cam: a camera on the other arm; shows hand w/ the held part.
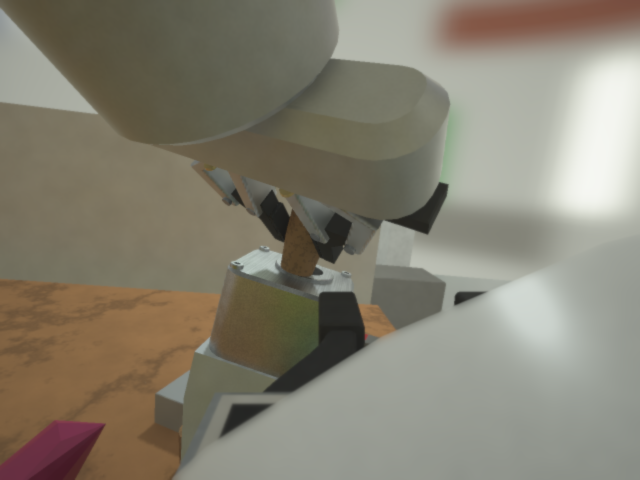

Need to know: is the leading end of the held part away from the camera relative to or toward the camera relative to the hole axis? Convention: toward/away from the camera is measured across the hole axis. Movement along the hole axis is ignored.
Toward
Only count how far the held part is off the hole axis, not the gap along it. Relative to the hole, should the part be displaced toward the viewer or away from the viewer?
Away from the viewer
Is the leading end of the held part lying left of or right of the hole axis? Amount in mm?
Left, 4.0 mm
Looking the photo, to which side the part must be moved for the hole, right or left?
Right
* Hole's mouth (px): (305, 267)
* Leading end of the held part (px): (296, 269)
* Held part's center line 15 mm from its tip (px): (304, 241)
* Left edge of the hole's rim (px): (286, 262)
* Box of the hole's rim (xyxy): [286, 261, 323, 275]
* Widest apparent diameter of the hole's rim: 38 px
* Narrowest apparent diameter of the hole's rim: 10 px
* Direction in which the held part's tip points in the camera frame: [-0.29, 0.93, 0.21]
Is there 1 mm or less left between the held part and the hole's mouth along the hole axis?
Yes
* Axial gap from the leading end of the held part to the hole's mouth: 0.5 mm
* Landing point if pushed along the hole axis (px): (296, 270)
